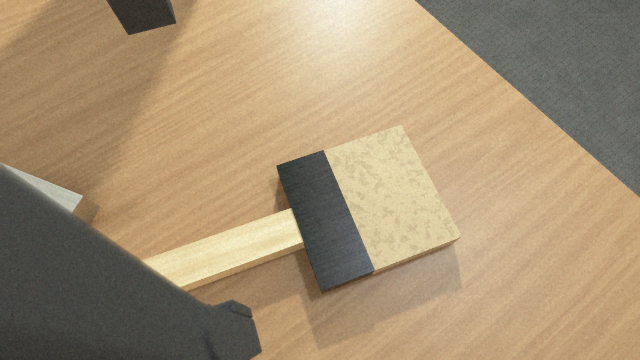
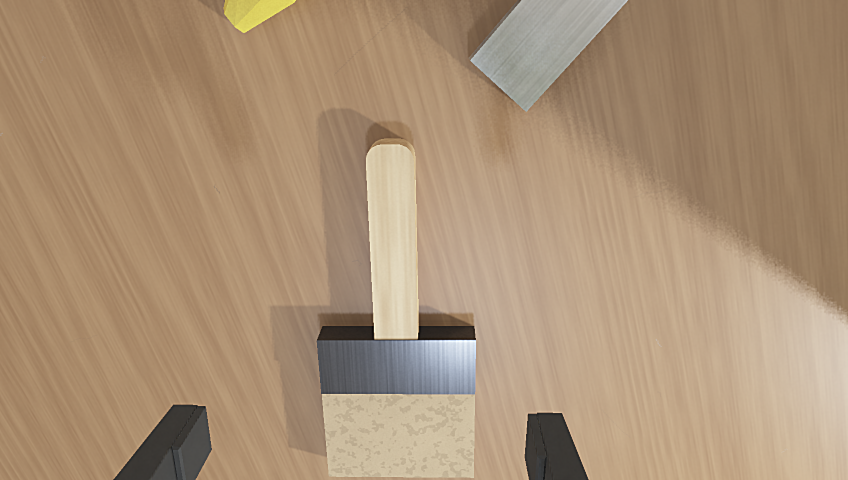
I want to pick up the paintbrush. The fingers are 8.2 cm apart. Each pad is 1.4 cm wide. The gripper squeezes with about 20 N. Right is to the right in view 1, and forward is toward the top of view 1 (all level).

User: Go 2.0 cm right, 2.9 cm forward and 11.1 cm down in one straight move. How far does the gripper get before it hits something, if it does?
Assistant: About 9.6 cm
